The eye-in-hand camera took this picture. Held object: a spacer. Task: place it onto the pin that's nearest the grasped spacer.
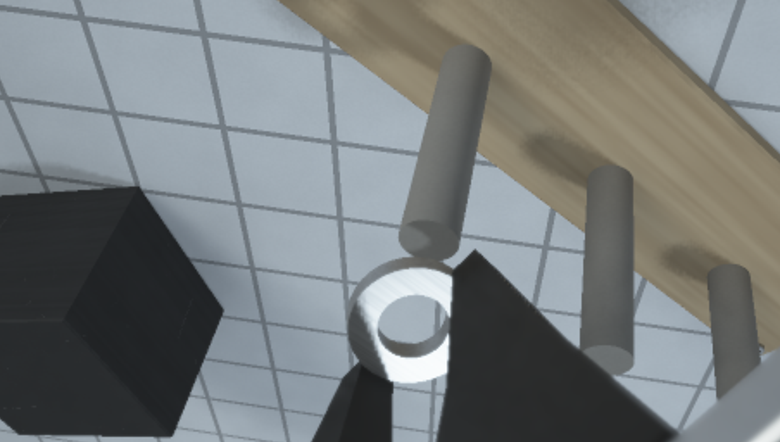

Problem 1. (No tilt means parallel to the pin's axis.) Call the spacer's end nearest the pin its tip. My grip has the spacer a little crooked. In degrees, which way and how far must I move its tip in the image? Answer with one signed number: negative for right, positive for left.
-12°

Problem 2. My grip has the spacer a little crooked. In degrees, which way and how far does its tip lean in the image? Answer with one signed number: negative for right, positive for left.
12°

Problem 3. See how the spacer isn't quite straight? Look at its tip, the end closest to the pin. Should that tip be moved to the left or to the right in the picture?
Right

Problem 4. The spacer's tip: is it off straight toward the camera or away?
Away, by 27°.

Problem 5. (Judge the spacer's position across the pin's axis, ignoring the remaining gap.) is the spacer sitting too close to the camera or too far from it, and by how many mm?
too far from the camera, 4.2 mm

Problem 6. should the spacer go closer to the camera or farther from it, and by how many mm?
closer to the camera, 4.2 mm

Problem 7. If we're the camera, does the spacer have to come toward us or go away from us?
toward us
